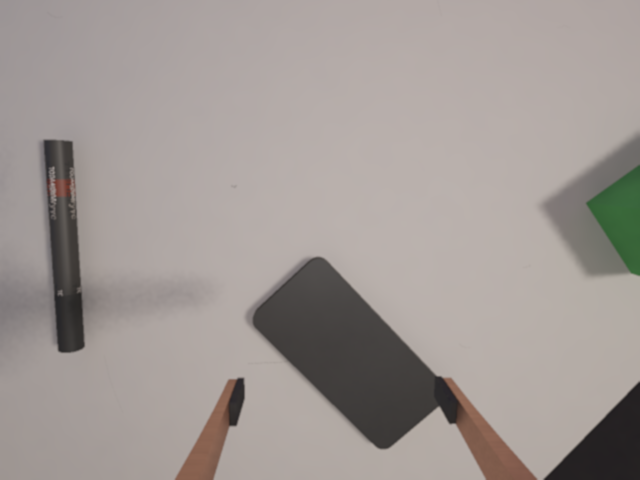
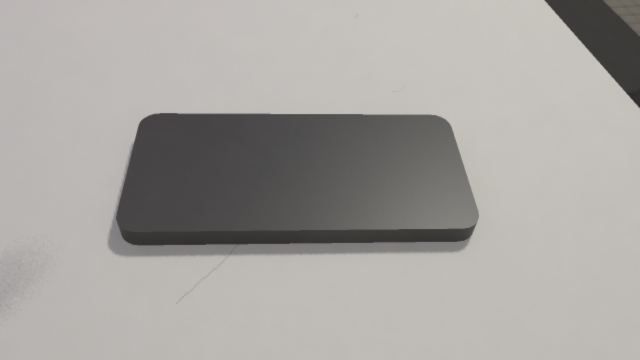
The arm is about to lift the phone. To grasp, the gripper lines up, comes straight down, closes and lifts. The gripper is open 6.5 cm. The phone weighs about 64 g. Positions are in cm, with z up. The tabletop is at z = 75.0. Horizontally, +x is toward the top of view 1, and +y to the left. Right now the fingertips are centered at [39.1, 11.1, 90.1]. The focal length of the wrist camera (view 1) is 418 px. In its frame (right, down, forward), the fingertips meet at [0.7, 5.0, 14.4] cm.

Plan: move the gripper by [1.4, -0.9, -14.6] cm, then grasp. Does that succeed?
No

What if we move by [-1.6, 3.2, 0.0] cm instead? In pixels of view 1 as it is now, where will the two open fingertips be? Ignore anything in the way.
[154, 430] and [341, 428]

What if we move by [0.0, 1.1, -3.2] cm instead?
[231, 349] and [386, 348]

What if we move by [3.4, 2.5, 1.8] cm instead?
[145, 311] and [372, 310]

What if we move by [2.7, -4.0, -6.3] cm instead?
[346, 269] and [479, 268]
